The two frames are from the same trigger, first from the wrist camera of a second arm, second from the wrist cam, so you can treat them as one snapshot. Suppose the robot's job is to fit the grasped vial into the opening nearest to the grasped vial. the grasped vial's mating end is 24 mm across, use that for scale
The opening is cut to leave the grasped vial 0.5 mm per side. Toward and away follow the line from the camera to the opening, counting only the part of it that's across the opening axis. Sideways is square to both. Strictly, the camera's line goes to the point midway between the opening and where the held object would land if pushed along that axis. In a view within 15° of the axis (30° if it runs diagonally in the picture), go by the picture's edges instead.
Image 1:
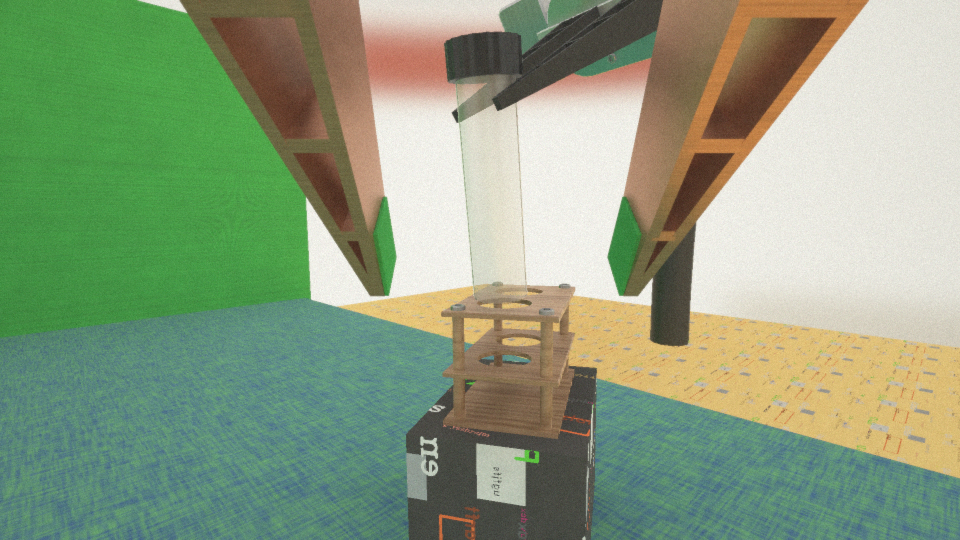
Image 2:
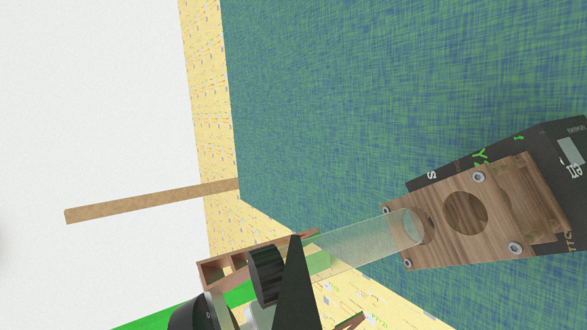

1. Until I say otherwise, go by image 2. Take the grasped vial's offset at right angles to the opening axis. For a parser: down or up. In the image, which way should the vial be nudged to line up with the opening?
down

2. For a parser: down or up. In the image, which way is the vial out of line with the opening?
up

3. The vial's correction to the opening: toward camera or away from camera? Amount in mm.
Toward camera, 2 mm.

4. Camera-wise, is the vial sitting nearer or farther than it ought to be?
farther

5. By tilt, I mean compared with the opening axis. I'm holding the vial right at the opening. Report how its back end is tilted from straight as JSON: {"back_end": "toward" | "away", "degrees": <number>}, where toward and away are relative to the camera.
{"back_end": "away", "degrees": 10.0}

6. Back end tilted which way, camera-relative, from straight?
Away from the camera.

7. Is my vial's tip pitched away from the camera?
No.
